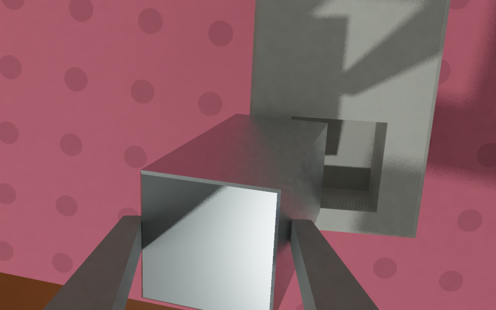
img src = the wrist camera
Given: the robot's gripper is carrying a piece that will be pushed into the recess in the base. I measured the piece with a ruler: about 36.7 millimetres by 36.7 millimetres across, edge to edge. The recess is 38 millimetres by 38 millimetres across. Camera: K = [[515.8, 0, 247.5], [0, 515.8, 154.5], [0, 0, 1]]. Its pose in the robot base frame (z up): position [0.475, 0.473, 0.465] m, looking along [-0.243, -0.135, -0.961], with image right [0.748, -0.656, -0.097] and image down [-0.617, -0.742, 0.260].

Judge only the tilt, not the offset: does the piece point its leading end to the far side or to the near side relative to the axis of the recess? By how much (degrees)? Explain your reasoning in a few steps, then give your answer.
Leading end at (278, 162)
50 mm back along its center line: (242, 204)
If it were straight, that would be at (272, 206)
The difference has a component of 2.1 px to the near side
At about 3.03 px/mm, that's 2.1 / 3.03 = 0.7 mm
Its rear end leans asin(0.7 / 50) = 1° that way, so its leading end points to the far side
So: 1° to the far side
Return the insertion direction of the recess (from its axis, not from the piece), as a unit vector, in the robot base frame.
[0.00, 0.00, -1.00]
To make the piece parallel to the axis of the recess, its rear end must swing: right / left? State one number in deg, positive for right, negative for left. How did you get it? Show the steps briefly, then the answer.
Leading end at (278, 162)
50 mm back along its center line: (242, 204)
If it were straight, that would be at (272, 206)
The difference has a component of 29.4 px left
At about 3.2 px/mm, that's 29.4 / 3.2 = 9.2 mm
Its rear end leans asin(9.2 / 50) = 11° that way, so its leading end points right
So: 11
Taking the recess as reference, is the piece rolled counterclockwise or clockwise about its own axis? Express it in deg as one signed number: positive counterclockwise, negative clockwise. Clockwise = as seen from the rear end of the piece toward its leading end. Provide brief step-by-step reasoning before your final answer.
Across its leading end, its midline runs from (236, 157) to (322, 168)
Matched to the recess, that would run from (236, 157) to (322, 168)
So it's rolled about 0°
So: 0
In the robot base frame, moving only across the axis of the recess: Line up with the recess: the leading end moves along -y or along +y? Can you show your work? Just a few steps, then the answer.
Move right ≈ 22.5 mm, along [0.80, -0.60, 0.00]
Move to the far side ≈ 3.4 mm, along [-0.60, -0.80, 0.00]
y: 22.5 × -0.6 + 3.4 × -0.8 = -16.2 mm
So: -y
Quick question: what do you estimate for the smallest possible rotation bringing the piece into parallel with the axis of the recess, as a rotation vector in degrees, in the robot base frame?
[7, 8, 0]
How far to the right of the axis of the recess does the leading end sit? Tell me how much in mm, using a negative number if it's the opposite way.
-22.5
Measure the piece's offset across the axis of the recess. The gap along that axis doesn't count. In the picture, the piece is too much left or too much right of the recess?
Too much left
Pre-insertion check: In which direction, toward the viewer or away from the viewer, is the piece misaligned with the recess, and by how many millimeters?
Toward the viewer, 3.4 mm
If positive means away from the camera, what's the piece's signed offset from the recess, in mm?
-3.4 mm
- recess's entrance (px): (334, 165)
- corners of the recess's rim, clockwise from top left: (291, 116), (387, 122), (376, 212), (284, 205)
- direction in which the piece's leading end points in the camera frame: [0.28, -0.25, 0.93]
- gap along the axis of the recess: 4.4 mm
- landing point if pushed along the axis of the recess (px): (278, 159)
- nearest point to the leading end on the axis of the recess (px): (335, 168)
